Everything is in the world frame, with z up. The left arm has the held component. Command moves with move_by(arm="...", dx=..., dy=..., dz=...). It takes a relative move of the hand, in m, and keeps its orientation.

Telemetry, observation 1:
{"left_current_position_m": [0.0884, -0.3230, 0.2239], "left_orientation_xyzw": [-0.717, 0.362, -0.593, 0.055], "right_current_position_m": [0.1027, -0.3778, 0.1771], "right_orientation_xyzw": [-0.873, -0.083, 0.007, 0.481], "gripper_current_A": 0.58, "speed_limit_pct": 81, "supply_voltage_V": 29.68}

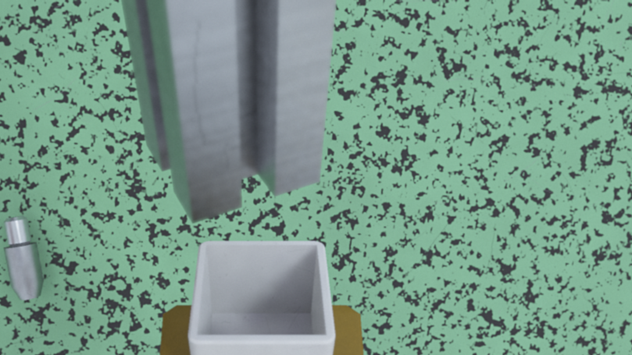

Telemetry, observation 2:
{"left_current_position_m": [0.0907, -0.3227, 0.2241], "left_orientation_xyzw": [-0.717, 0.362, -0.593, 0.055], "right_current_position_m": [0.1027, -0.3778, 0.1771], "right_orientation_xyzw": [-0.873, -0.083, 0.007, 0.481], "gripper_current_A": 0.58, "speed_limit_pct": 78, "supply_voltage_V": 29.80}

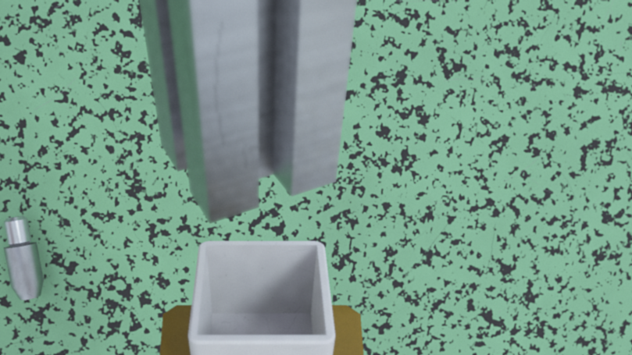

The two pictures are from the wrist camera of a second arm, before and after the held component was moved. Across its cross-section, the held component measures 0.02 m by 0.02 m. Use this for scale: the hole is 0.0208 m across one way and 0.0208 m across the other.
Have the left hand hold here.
move_by(arm="left", dx=0.0000, dy=0.0000, dz=0.0000)
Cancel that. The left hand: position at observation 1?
[0.0884, -0.3230, 0.2239]
